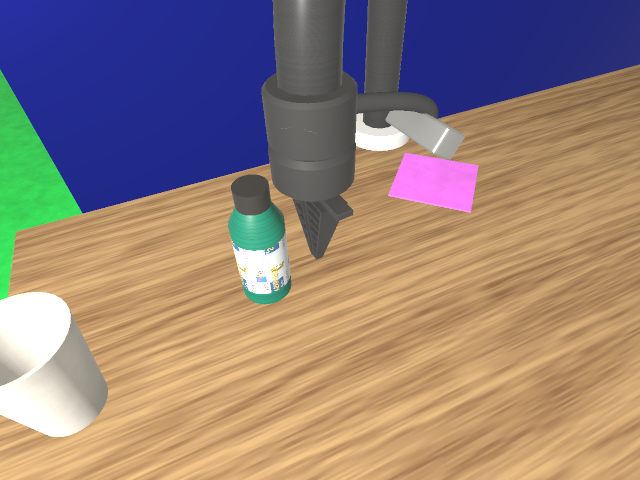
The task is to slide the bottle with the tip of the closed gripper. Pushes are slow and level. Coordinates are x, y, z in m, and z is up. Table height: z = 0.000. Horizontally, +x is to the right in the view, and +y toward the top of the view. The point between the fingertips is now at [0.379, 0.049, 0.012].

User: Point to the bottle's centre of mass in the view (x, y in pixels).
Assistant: [260, 247]
